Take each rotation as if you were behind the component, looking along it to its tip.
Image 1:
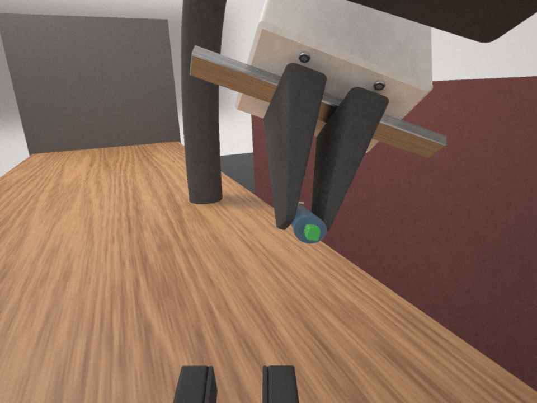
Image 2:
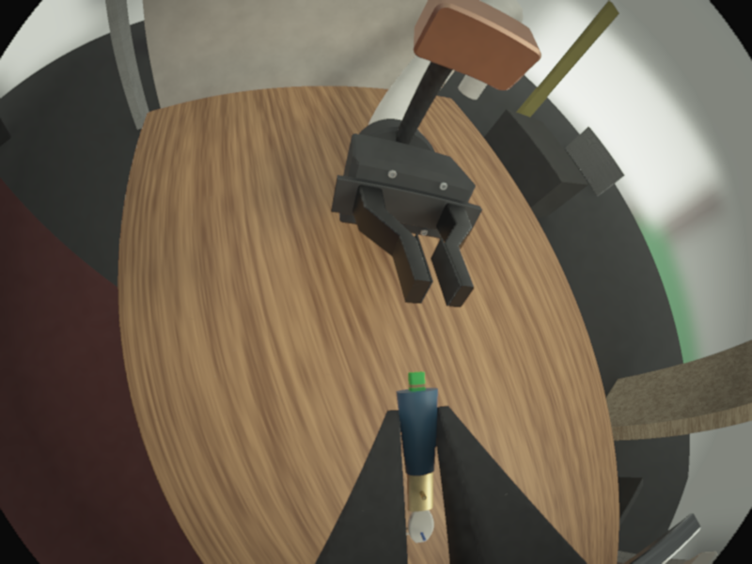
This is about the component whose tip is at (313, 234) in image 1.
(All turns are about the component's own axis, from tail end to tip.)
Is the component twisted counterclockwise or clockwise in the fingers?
clockwise

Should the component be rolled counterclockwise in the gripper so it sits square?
yes

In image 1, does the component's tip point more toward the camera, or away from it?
toward
